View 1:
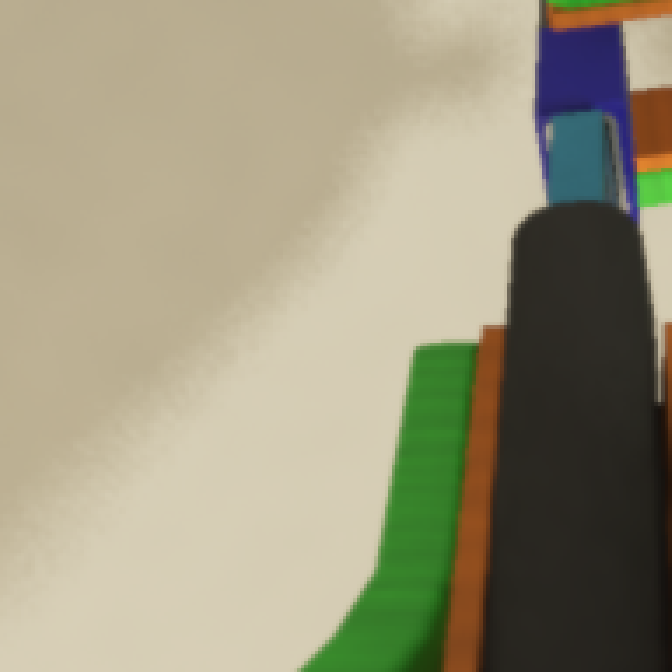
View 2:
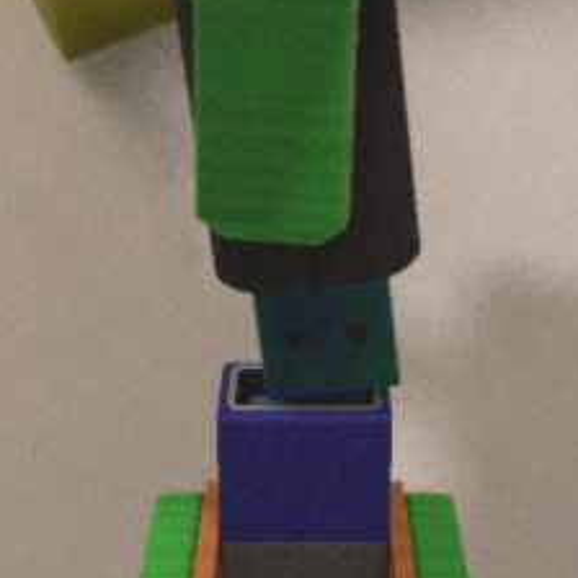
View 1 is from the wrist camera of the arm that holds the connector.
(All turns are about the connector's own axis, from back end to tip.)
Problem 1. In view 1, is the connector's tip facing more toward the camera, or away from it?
away
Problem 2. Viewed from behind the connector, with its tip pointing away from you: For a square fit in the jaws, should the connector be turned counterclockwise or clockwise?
clockwise
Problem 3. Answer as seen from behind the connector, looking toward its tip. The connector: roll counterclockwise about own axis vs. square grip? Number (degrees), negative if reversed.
8
